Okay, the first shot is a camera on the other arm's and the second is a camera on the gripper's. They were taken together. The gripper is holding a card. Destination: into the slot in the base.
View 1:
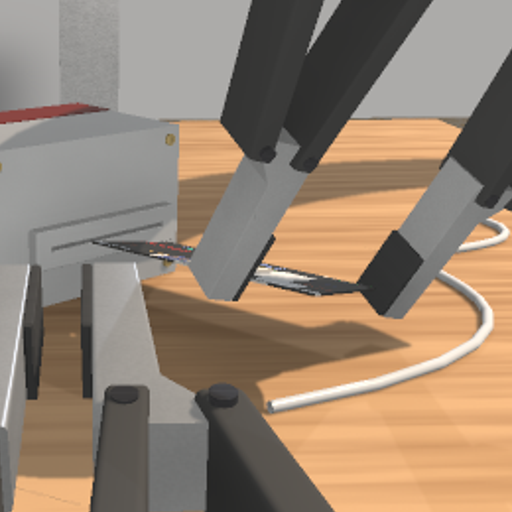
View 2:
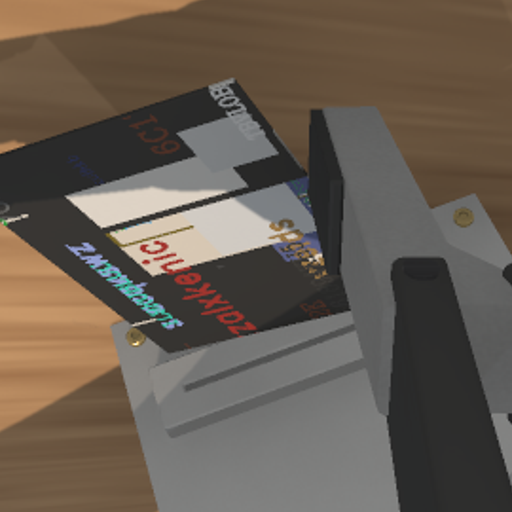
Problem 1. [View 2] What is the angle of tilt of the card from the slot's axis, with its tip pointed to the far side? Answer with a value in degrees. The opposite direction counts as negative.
1
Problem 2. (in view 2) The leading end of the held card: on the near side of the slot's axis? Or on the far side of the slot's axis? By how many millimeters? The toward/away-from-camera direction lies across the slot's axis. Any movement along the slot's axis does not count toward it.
0.1 mm to the near side
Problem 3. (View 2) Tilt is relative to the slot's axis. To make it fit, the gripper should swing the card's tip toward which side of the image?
Left
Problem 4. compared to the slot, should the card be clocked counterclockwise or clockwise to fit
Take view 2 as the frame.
counterclockwise
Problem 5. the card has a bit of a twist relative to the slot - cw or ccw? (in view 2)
cw
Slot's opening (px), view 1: [109, 236]
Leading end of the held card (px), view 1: [133, 242]
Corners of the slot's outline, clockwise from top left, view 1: [54, 247], [160, 223], [160, 226], [54, 251]
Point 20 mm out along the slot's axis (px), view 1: [143, 249]
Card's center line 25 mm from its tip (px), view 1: [188, 255]
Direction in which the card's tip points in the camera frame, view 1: [-0.78, -0.17, 0.61]
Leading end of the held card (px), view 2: [280, 325]
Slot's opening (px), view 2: [299, 345]
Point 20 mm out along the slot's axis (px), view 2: [286, 302]
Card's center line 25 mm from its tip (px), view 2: [233, 279]
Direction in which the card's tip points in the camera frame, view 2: [0.46, 0.54, 0.70]
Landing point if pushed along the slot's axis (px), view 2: [287, 349]
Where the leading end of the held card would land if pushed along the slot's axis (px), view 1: [115, 235]
